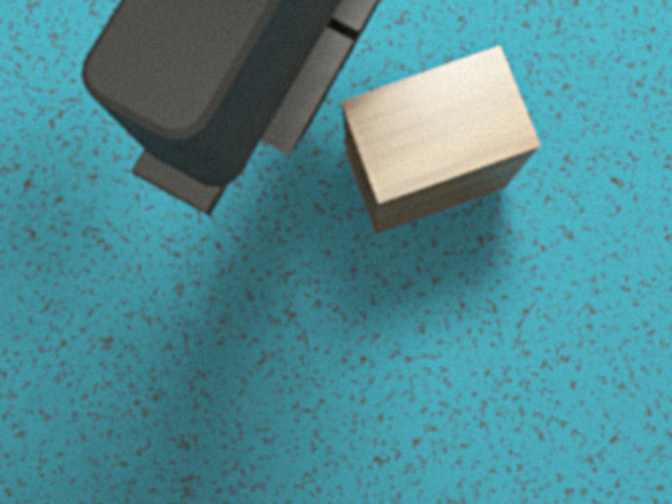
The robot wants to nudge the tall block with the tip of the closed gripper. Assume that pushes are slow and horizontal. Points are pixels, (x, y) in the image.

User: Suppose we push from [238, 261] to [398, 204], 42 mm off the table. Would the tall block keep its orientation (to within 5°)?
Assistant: No
